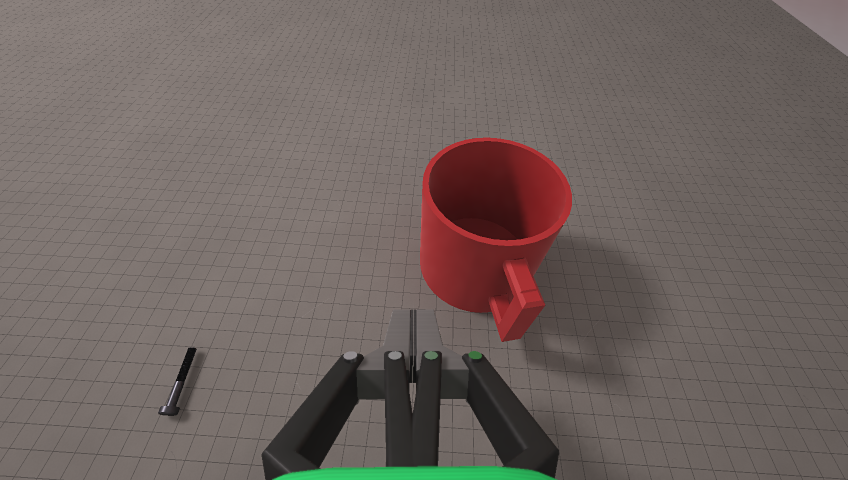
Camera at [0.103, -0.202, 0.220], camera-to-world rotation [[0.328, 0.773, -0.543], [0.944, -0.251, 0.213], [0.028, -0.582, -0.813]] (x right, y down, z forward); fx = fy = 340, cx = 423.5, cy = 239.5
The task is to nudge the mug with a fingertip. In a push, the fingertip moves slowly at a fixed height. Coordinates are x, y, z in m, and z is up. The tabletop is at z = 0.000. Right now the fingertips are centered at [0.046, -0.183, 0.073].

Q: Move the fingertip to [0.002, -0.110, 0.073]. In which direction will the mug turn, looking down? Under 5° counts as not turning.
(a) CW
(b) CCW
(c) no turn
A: b

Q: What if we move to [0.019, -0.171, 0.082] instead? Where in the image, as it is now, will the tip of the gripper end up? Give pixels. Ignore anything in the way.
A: [420, 255]

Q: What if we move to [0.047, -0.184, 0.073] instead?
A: [411, 323]

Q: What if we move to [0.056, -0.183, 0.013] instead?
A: [417, 375]

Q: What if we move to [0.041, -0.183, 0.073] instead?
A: [409, 309]

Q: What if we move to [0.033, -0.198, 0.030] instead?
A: [381, 336]

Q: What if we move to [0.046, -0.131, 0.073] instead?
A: [516, 288]

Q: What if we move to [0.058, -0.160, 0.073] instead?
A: [470, 329]

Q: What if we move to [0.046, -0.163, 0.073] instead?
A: [454, 307]
